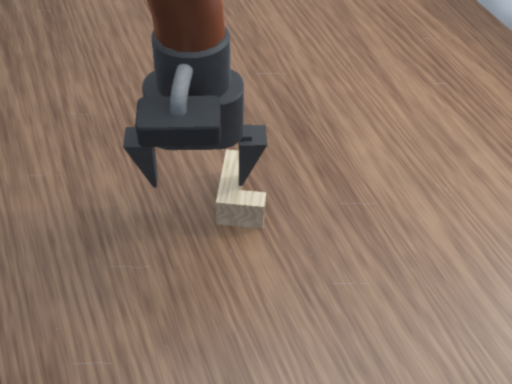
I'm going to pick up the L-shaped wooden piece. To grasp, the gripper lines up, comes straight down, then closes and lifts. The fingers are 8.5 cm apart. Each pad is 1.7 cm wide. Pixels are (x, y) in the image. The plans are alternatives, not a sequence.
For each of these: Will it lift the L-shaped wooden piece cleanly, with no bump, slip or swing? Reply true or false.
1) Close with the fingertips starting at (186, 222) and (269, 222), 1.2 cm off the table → false
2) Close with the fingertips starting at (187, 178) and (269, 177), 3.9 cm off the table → false
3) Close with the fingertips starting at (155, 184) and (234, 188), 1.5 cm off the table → false
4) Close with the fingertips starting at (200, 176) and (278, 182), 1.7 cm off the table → true
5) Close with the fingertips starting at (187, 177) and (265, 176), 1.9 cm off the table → true
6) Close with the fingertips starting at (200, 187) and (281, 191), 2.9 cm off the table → true
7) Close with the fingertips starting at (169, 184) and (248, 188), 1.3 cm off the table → true
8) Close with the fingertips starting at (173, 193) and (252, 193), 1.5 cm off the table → true
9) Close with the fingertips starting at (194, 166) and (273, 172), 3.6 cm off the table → false
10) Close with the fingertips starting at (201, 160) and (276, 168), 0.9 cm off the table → true
